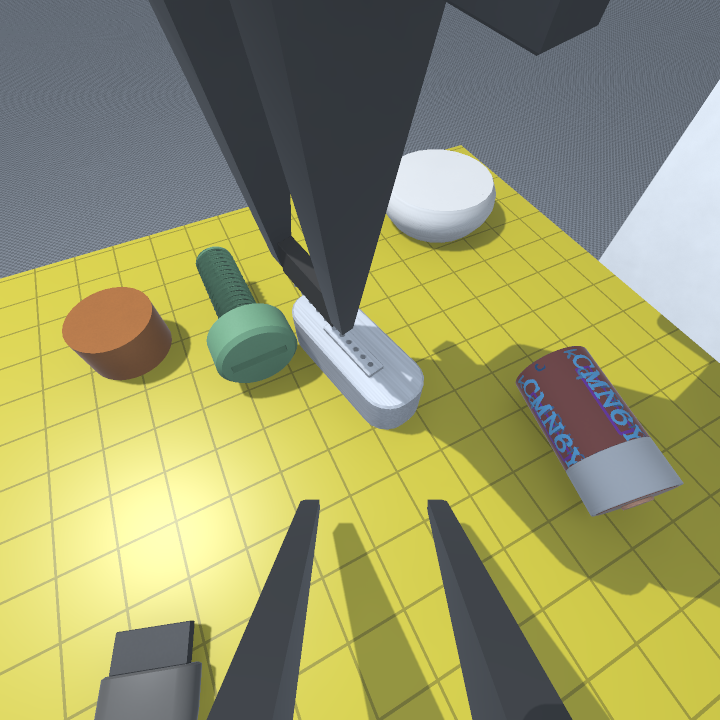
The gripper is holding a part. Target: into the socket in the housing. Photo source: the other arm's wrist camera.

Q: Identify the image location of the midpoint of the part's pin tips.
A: [315, 306]

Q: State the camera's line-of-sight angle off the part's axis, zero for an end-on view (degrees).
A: 34

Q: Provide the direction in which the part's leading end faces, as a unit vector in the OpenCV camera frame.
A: [-0.03, 0.44, 0.90]

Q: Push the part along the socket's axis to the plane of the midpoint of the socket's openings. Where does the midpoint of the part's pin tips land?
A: [320, 343]

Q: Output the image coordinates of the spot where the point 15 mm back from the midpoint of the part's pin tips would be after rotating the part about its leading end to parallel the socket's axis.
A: [311, 278]

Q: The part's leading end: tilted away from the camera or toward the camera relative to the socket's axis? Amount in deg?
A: 7° away

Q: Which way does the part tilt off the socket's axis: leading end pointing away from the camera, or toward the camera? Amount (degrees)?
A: 7° away

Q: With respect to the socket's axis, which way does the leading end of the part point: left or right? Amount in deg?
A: 1° left

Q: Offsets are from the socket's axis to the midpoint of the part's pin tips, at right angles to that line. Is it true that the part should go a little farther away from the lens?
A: No
